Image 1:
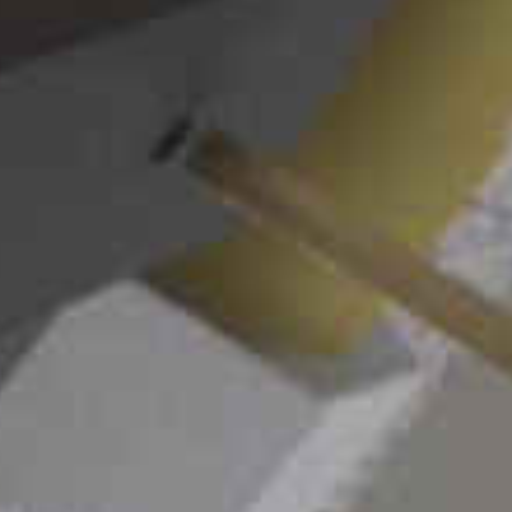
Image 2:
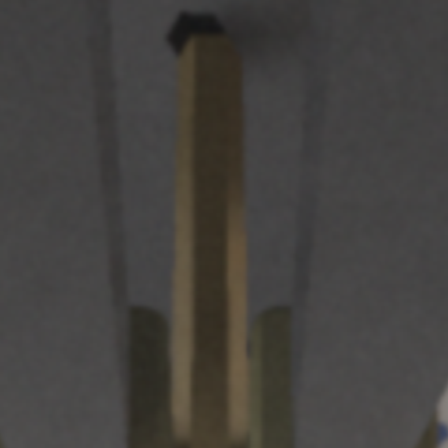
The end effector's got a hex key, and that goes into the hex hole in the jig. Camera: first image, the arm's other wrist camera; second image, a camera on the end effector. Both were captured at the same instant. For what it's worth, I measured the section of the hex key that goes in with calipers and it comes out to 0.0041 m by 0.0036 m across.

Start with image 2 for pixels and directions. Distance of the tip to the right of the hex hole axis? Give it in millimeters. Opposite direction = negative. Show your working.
Tip at [210, 58], hex hole at [198, 40]
Gap along the axis ≈ 2.1 mm
Pushed straight in, it lands at [216, 39]
Its miss has a component of 16.5 px right
Scale that way ≈ 15.89 px/mm
Offset = 16.5 / 15.89 = 1.0 mm
=> 1.0
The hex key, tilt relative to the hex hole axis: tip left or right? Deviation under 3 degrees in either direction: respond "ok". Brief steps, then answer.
Tip at [210, 58]
30 mm back along its center line: [210, 355]
If it were straight, that would be at [106, 354]
The difference has a component of 98.0 px right
At about 18.1 px/mm, that's 98.0 / 18.1 = 5.4 mm
Its rear end leans asin(5.4 / 30) = 10° that way, so its tip points left
=> Left
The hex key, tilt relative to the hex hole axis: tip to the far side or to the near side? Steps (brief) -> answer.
Tip at [210, 58]
30 mm back along its center line: [210, 355]
If it were straight, that would be at [106, 354]
The difference has a component of 29.2 px to the near side
At about 14.16 px/mm, that's 29.2 / 14.16 = 2.1 mm
Its rear end leans asin(2.1 / 30) = 4° that way, so its tip points to the far side
=> Far side
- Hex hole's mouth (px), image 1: [171, 142]
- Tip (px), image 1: [201, 150]
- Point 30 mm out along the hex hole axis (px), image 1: [498, 440]
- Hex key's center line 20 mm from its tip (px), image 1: [443, 303]
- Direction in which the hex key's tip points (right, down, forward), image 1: [-0.82, -0.50, 0.28]
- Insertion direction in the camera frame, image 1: [-0.73, -0.65, 0.19]
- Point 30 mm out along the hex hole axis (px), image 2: [94, 331]
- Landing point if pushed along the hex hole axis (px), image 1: [178, 130]
